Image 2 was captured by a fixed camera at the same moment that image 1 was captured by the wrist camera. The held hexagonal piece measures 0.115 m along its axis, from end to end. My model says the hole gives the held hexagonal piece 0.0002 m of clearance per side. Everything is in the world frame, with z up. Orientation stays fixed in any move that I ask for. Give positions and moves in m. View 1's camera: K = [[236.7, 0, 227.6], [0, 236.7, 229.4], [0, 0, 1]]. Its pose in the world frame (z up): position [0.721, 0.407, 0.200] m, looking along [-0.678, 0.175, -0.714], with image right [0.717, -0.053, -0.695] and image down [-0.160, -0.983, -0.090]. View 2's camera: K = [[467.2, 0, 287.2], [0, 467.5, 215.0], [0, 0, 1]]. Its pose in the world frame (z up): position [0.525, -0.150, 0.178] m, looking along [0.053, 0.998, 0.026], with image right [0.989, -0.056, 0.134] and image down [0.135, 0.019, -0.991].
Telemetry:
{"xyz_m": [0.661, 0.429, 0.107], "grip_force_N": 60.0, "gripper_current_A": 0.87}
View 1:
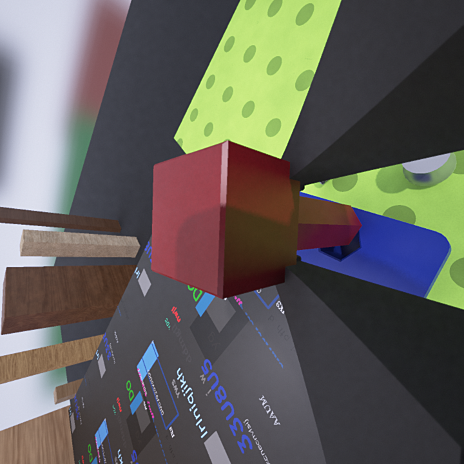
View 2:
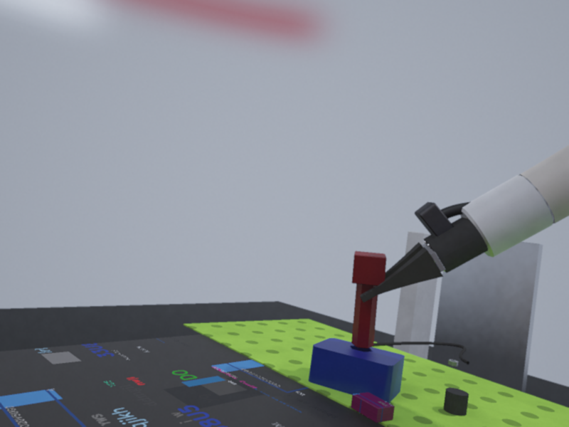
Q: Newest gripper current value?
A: 0.87 A

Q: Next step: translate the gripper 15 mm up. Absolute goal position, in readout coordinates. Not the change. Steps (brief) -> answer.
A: Now at [0.661, 0.429, 0.107]
Move by [0.000, 0.000, 0.015]
x: 0.661 + 0.000 = 0.661
y: 0.429 + 0.000 = 0.429
z: 0.107 + 0.015 = 0.122
So: [0.661, 0.429, 0.122]

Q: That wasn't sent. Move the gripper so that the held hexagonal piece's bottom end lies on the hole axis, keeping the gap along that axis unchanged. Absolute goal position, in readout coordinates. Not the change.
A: [0.658, 0.421, 0.107]
